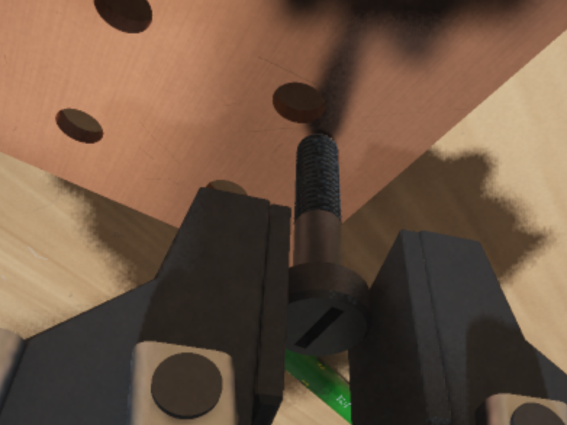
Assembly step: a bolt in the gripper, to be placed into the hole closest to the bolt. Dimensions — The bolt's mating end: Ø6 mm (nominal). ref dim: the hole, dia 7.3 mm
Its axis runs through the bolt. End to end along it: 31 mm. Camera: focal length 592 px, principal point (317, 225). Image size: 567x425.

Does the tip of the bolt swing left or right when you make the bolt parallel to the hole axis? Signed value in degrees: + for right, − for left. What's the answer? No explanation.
6

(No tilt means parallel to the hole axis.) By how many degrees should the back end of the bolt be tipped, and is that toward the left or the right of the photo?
6°, toward the left.

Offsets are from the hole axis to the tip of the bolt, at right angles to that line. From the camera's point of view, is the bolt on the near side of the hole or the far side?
The far side.

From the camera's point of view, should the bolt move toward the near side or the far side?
Toward the near side.
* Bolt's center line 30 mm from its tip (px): (318, 322)
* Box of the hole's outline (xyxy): [272, 82, 324, 123]
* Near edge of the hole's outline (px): (302, 83)
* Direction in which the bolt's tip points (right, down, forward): [0.00, -0.70, 0.72]
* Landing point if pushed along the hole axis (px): (319, 139)
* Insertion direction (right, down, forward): [0.13, -0.79, 0.59]
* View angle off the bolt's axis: 37°
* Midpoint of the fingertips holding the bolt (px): (322, 274)
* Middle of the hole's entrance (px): (298, 103)
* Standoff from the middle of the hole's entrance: 2.2 mm
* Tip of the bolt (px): (317, 149)

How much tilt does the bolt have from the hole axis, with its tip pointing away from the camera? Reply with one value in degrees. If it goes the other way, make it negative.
10

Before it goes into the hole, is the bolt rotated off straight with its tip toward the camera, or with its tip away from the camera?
It's rotated with its tip away from the camera.

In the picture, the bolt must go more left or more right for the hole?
More left

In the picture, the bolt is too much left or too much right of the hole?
Too much right
